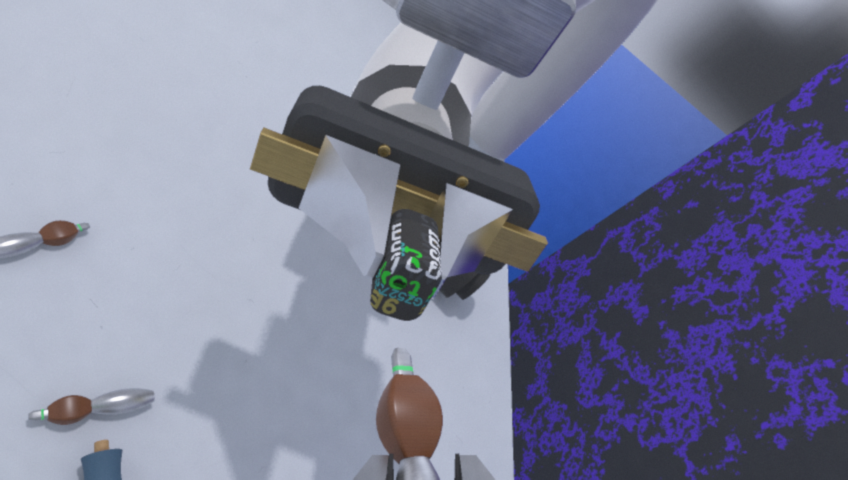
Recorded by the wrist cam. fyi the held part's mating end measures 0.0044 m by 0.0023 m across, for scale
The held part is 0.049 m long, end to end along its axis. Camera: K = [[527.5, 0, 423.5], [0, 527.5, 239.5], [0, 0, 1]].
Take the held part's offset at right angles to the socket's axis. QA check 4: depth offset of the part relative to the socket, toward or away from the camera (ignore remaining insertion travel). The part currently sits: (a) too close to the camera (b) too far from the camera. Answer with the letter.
a
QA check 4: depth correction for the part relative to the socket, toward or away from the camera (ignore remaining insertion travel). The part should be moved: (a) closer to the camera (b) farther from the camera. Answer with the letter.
b
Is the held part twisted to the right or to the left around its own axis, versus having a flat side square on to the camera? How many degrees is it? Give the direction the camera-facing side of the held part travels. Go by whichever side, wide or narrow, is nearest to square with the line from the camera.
Right, 26°
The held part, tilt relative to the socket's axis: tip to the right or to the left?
Left
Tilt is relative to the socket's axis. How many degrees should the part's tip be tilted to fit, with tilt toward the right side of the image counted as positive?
8°
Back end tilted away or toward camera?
away
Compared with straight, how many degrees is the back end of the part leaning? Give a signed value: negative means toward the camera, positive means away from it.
+16°
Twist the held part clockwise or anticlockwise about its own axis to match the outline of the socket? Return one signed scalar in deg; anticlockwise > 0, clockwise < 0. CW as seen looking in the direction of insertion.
-1
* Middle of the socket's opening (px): (399, 284)
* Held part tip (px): (400, 349)
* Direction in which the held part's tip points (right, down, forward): [-0.15, -0.75, 0.64]
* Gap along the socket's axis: 0.052 m
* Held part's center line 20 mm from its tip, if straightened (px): (398, 430)
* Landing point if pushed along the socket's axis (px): (402, 221)
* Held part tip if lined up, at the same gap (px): (396, 421)
